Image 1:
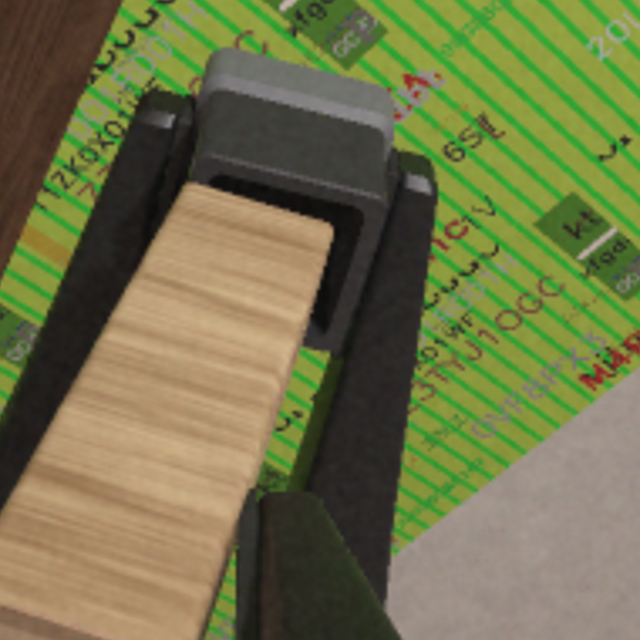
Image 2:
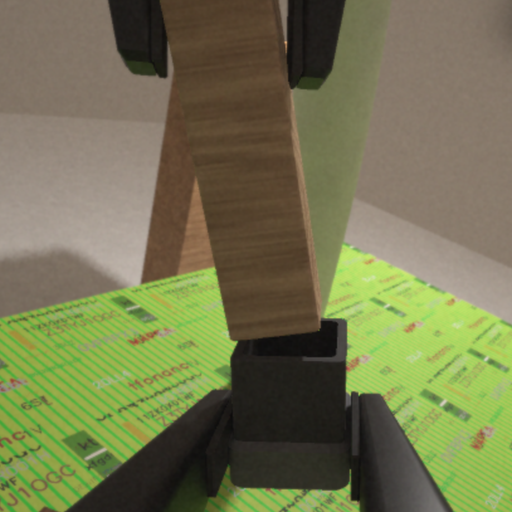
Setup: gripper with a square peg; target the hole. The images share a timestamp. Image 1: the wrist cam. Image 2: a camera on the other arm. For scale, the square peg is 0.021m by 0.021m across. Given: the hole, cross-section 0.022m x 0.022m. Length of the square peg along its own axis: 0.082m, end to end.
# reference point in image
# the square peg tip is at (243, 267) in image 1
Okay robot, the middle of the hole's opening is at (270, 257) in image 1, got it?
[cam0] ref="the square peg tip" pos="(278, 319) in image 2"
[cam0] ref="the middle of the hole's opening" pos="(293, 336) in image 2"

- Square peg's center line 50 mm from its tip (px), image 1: (146, 490)
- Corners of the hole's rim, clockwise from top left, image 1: (211, 171), (368, 210), (325, 339), (176, 303)
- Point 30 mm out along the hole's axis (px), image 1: (256, 383)
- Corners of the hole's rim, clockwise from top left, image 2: (256, 319), (338, 321), (336, 357), (241, 355)
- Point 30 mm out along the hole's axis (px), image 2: (292, 218)
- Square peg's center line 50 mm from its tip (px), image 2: (242, 108)
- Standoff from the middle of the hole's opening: 4.4 mm
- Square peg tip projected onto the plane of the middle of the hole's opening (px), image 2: (279, 336)
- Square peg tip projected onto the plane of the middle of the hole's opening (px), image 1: (245, 250)

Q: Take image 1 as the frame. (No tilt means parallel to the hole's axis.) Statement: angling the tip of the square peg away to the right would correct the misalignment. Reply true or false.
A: false

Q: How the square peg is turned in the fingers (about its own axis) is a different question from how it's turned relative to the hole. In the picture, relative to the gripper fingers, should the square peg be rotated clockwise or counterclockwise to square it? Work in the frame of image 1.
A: It should be rotated counterclockwise.

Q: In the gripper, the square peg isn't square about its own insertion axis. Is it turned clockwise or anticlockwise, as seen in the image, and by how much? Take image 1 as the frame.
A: clockwise, 11°

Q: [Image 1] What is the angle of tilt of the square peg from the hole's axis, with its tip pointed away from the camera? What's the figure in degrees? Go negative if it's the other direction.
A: 1

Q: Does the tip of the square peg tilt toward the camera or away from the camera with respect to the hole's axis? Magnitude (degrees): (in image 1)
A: Away, 1°
